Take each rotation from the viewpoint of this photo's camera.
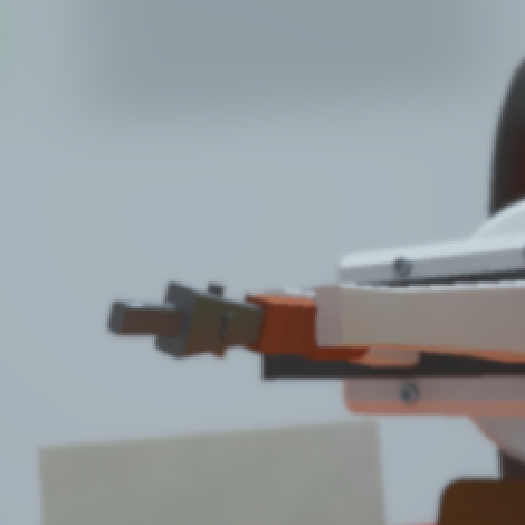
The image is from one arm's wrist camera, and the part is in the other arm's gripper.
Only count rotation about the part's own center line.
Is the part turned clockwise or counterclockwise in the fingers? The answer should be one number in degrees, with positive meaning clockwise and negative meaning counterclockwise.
20

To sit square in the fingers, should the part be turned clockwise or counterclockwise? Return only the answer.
counterclockwise
